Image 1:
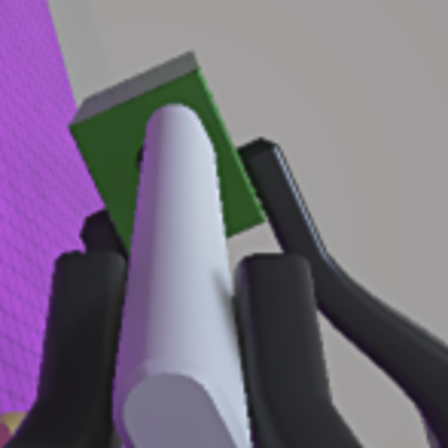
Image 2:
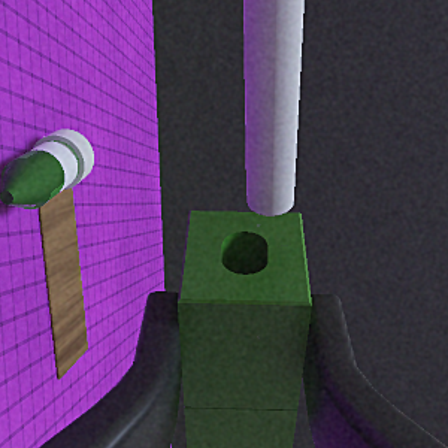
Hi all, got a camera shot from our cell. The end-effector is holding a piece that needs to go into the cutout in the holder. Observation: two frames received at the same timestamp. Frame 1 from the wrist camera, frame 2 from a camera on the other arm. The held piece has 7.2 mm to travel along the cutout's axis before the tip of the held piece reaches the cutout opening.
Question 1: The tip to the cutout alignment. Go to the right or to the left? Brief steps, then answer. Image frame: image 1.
Tip at (180, 143), cutout at (168, 175)
Gap along the axis ≈ 7.2 mm
Pushed straight in, it lands at (179, 135)
Its miss has a component of 11.5 px to the right
Scale that way ≈ 7.67 px/mm
Offset = 11.5 / 7.67 = 1.5 mm
=> left

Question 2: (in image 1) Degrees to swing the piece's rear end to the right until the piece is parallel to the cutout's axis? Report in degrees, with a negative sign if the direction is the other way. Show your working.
Tip at (180, 143)
50 mm back along its center line: (181, 264)
If it were straight, that would be at (189, 224)
The difference has a component of 7.5 px to the left
At about 11.73 px/mm, that's 7.5 / 11.73 = 0.6 mm
Its rear end leans asin(0.6 / 50) = 1° that way, so its tip points to the right
=> +1

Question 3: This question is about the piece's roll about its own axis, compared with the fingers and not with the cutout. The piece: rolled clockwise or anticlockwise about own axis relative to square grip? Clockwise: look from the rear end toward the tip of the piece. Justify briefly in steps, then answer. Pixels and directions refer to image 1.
Across its tip, its midline runs from (160, 152) to (200, 133)
Square in the fingers, that would run from (158, 142) to (202, 143)
So it's rolled about 27° anticlockwise
=> anticlockwise

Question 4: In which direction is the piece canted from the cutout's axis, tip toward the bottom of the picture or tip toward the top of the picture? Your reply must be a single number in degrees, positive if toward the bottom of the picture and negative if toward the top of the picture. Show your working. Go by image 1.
Tip at (180, 143)
50 mm back along its center line: (181, 264)
If it were straight, that would be at (189, 224)
The difference has a component of 40.7 px toward the bottom of the picture
At about 11.45 px/mm, that's 40.7 / 11.45 = 3.6 mm
Its rear end leans asin(3.6 / 50) = 4° that way, so its tip points toward the top of the picture
=> -4

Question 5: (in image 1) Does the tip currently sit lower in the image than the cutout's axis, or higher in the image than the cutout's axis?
higher

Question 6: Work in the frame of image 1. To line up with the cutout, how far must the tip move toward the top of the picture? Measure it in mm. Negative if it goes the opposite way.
-5.2
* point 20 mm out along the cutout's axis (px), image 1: (168, 203)
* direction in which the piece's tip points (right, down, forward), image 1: [0.02, -0.27, 0.96]
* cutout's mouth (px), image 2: (244, 252)
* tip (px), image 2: (269, 197)
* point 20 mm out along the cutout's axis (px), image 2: (248, 133)
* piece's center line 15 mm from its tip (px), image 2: (271, 107)
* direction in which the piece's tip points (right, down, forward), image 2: [0.04, 0.71, 0.70]
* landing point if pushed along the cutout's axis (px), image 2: (267, 236)

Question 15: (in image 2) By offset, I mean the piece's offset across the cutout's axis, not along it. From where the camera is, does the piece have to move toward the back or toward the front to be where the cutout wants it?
front
